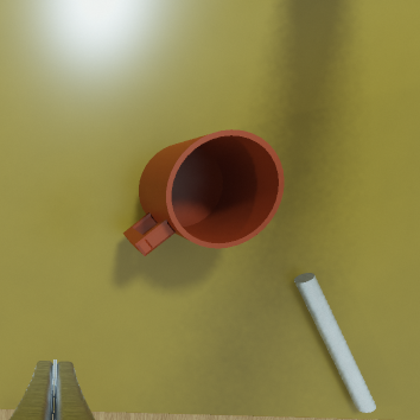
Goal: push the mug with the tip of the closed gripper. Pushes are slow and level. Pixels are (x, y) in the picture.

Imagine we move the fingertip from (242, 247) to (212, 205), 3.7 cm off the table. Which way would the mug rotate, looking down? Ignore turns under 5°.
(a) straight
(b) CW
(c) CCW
c
